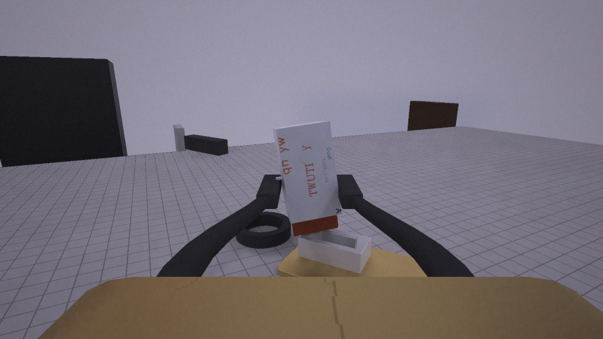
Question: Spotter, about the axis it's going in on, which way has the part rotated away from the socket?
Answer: Counterclockwise
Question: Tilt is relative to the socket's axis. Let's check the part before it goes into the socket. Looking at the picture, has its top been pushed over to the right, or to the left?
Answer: Left
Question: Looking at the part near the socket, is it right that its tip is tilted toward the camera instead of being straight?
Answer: Yes
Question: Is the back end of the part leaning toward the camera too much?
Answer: No
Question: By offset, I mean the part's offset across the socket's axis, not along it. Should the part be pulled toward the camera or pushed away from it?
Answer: pulled
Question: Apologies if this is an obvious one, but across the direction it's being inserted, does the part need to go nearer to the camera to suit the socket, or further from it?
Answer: nearer
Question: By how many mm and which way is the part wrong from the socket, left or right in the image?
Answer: 10.8 mm left
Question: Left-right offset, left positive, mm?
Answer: 10.8 mm
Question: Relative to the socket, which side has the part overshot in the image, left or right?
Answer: Left
